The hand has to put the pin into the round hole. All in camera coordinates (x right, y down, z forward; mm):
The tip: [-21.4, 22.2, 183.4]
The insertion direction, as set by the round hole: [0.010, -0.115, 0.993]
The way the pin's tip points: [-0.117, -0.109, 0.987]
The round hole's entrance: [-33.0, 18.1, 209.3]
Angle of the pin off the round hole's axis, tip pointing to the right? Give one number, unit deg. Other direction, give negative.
-7.3

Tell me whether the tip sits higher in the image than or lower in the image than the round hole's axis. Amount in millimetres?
1.1 mm lower

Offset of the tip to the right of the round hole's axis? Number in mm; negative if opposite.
11.8
